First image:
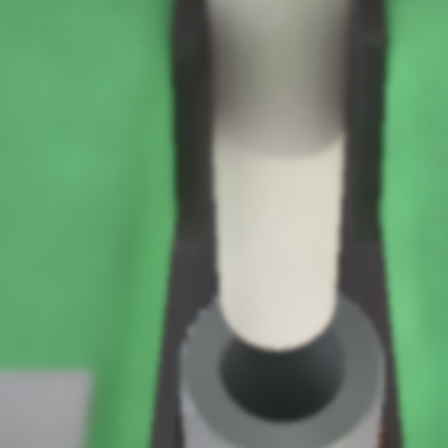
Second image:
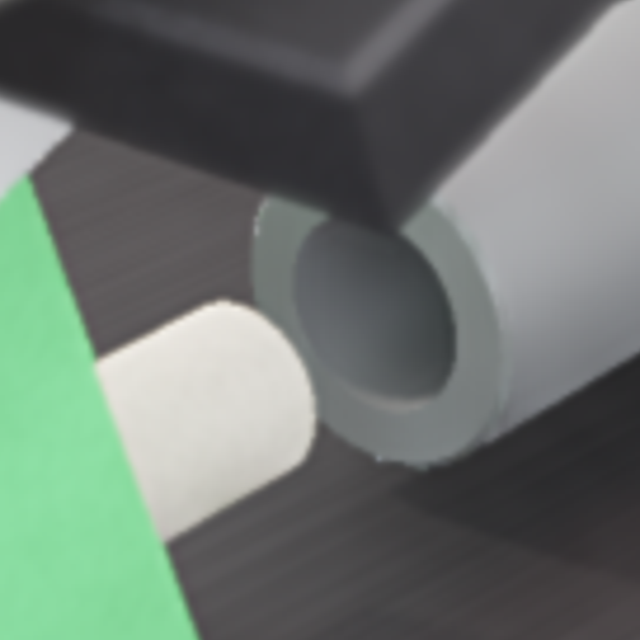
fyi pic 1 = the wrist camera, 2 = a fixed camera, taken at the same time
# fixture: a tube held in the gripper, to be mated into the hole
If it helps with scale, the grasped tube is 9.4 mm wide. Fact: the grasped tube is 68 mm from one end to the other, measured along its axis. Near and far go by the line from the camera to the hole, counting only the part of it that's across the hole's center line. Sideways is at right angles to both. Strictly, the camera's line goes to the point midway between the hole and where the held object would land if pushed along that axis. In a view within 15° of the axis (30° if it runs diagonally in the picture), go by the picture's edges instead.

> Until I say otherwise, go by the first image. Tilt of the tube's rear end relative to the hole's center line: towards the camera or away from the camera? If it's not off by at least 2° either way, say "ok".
ok
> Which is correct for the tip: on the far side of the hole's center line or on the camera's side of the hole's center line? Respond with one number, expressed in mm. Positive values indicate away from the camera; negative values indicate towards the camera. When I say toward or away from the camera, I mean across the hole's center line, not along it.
0.0
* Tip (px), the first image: [277, 296]
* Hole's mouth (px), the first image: [281, 362]
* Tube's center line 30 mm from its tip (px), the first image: [279, 65]
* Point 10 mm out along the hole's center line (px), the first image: [282, 303]
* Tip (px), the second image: [244, 389]
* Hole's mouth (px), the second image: [373, 312]
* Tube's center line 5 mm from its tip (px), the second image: [179, 425]
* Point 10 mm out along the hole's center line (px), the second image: [251, 379]
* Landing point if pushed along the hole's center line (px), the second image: [379, 315]
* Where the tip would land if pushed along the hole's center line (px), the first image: [277, 362]
